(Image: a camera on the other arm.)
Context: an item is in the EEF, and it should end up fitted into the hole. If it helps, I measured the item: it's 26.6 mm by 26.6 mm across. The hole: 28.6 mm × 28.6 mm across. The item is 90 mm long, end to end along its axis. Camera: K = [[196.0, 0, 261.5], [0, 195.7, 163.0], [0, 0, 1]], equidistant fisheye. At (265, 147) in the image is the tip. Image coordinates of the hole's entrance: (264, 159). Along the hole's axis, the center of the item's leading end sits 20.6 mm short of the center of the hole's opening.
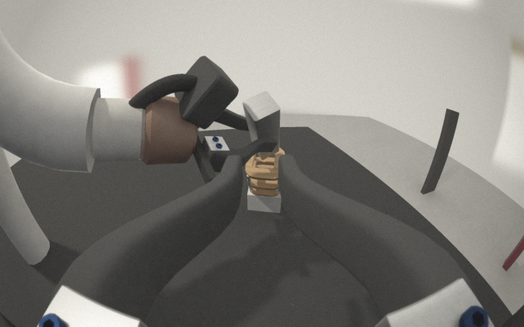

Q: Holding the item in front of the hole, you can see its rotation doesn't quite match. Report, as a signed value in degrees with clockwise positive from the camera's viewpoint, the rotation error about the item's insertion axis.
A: -36 degrees

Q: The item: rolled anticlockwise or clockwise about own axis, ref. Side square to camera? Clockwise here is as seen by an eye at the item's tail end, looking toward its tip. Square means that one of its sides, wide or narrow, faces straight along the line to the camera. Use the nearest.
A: Anticlockwise

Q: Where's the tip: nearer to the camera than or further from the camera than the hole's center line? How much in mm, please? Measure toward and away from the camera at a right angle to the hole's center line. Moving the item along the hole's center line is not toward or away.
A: 3.7 mm further

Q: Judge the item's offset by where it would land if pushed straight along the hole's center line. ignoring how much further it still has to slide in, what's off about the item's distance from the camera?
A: it's too far

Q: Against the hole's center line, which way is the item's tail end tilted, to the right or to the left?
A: Left

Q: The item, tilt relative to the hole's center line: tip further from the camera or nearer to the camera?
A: Further

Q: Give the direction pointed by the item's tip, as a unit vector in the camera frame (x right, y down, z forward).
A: [0.07, 0.36, 0.93]

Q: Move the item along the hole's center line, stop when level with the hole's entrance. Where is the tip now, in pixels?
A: (266, 157)
